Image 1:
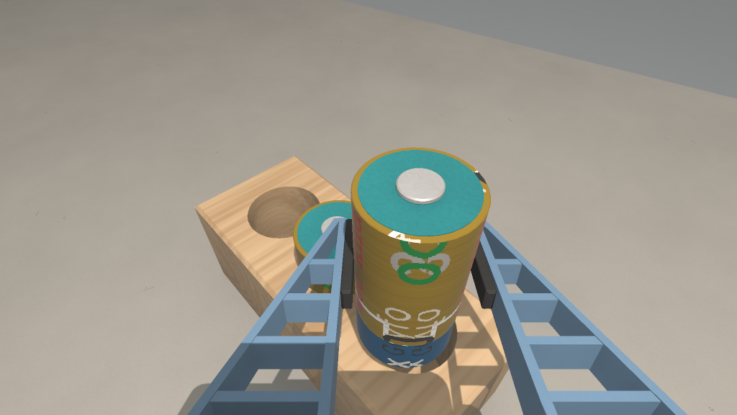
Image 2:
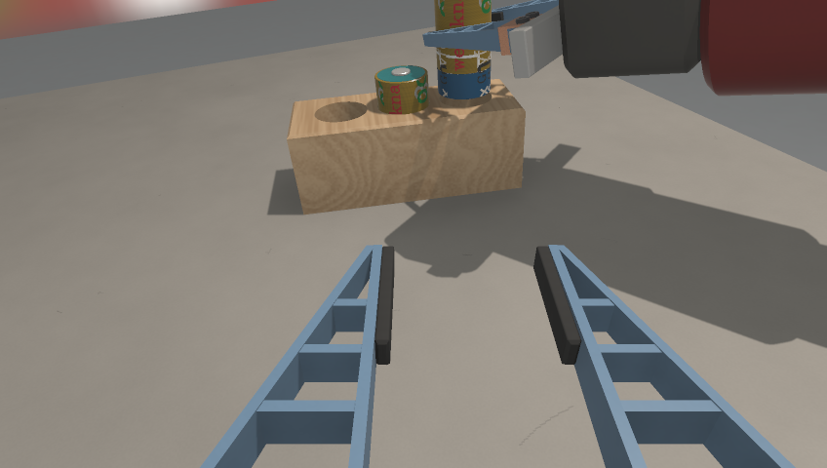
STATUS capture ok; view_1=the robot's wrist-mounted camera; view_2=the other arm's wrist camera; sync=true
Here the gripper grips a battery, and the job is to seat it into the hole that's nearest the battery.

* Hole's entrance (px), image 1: (410, 327)
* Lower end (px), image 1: (403, 321)
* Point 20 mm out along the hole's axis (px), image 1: (416, 288)
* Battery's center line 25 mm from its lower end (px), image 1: (410, 267)
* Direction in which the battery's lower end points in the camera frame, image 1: [0.00, 0.70, 0.71]
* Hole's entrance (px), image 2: (465, 97)
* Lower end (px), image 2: (464, 90)
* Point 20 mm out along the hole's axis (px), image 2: (464, 57)
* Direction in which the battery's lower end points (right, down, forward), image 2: [0.07, 0.82, 0.57]
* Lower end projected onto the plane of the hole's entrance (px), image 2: (464, 98)
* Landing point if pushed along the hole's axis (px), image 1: (402, 329)
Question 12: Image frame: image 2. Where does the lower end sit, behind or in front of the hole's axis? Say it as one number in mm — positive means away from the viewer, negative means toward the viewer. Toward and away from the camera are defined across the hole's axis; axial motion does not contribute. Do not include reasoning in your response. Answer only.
-2.2
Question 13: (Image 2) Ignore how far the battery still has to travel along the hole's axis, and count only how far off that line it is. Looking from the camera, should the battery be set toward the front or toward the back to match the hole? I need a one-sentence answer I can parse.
It should be set toward the back.
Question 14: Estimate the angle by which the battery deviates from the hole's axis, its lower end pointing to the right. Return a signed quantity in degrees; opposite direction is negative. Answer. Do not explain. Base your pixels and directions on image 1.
0
